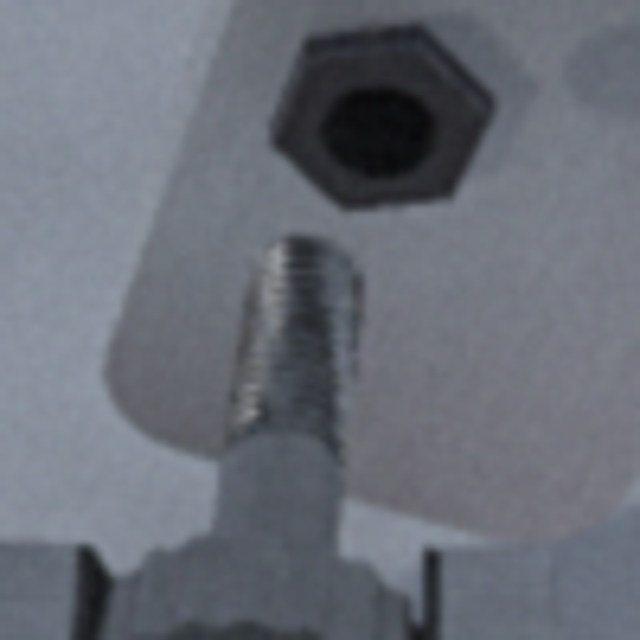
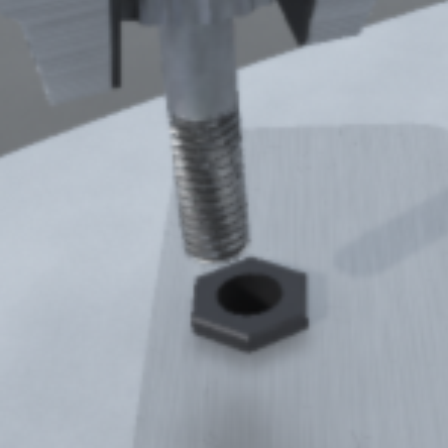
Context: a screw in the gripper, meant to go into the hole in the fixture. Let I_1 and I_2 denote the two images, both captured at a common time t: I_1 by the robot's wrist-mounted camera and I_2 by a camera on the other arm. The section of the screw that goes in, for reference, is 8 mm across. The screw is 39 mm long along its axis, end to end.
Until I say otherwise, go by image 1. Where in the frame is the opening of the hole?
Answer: (379, 132)
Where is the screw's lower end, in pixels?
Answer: (307, 274)
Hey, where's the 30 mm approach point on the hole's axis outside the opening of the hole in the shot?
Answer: (351, 428)
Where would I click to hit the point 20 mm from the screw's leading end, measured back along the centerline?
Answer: (280, 486)
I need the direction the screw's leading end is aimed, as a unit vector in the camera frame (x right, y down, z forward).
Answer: [0.00, -0.67, 0.75]
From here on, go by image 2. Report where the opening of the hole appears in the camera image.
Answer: (249, 293)
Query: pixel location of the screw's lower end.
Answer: (217, 246)
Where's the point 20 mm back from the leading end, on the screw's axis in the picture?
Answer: (201, 94)
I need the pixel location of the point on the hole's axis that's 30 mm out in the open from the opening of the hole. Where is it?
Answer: (231, 82)
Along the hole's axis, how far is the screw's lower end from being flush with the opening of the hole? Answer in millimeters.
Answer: 11 mm
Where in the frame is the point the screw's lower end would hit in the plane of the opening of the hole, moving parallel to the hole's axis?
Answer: (225, 321)
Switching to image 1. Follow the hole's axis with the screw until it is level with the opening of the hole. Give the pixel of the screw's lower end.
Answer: (320, 173)
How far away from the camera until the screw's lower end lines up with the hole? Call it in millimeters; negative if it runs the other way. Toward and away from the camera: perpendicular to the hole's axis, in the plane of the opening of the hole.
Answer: -4
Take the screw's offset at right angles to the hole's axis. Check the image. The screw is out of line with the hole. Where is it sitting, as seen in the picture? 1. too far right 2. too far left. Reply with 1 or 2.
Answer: 2
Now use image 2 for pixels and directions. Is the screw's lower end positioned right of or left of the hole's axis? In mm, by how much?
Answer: 3 mm left
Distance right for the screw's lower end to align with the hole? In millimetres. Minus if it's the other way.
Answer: 3
